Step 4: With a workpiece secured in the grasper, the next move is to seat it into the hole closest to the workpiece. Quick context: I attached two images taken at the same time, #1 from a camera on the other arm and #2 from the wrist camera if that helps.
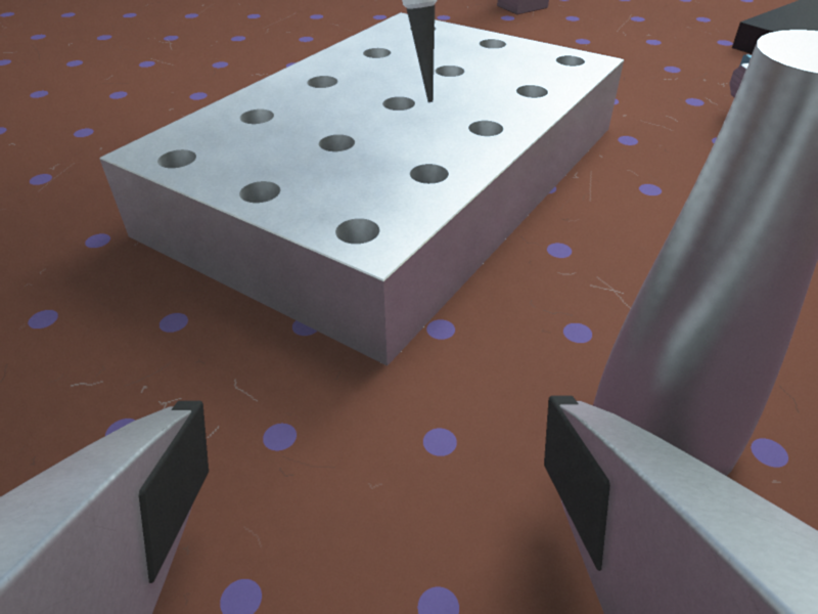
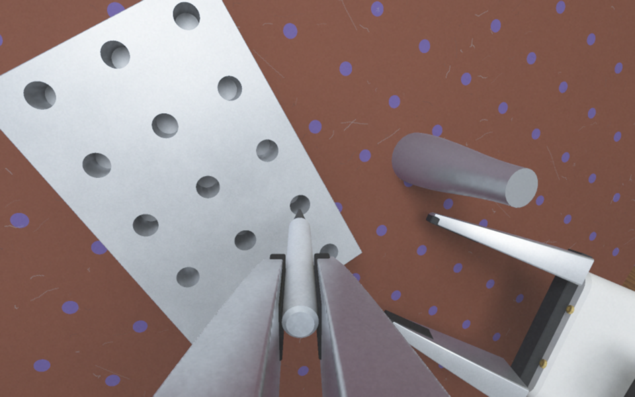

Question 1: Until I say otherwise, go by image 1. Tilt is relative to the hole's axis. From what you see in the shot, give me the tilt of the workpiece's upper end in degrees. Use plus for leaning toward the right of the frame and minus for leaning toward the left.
-7°
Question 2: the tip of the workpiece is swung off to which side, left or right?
right
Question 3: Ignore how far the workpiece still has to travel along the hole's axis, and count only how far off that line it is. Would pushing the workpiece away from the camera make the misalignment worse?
Yes
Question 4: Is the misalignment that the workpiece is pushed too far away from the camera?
Yes
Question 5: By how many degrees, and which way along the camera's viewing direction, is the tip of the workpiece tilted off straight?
13° toward the camera
